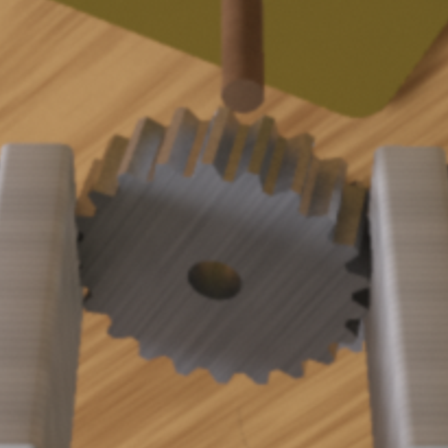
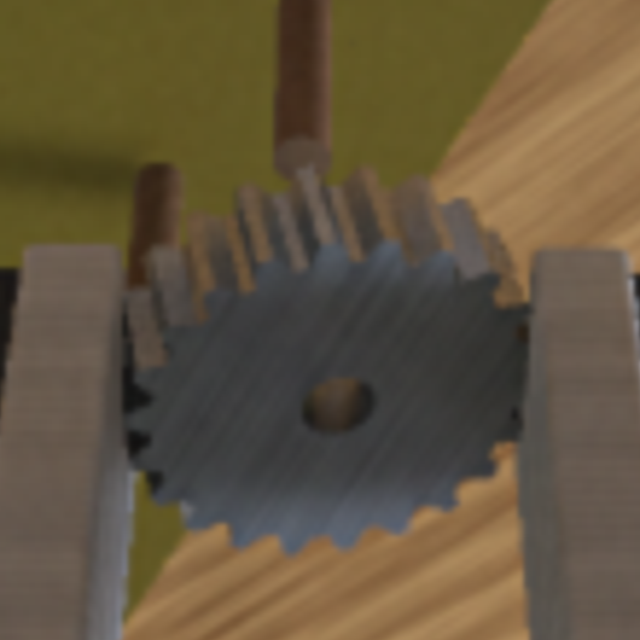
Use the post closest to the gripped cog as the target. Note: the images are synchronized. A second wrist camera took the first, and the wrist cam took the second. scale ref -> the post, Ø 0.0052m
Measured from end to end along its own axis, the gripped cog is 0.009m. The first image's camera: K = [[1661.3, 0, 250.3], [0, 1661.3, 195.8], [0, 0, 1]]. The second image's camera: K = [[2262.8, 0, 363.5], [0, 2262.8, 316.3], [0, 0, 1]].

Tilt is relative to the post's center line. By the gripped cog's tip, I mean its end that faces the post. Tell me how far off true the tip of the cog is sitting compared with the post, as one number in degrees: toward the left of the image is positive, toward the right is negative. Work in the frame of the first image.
-12°
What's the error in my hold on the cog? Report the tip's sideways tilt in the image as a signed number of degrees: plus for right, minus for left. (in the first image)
12°
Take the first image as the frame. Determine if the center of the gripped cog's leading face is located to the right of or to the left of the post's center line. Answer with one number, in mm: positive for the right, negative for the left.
-1.3
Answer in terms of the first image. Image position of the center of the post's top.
(243, 96)
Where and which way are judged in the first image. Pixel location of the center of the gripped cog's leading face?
(231, 223)
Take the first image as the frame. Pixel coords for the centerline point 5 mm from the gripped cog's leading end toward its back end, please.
(222, 255)
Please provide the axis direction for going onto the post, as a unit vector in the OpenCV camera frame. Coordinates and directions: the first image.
[-0.01, -0.68, 0.74]
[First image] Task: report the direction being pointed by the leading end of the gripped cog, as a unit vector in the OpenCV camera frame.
[0.19, -0.67, 0.72]
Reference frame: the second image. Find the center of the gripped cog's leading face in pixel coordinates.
(316, 329)
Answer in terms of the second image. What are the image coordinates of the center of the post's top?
(302, 161)
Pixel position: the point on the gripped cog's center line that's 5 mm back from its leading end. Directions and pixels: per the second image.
(328, 372)
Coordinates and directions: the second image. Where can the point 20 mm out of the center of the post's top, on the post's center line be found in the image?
(299, 319)
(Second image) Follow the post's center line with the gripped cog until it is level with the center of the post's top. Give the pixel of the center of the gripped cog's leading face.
(317, 158)
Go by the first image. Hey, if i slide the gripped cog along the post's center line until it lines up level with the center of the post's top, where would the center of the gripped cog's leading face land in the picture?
(231, 98)
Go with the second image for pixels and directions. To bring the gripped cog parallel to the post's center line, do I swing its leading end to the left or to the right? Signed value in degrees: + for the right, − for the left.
12
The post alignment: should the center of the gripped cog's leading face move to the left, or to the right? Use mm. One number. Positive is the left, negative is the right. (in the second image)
1.3
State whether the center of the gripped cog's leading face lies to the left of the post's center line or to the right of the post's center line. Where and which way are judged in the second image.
Right
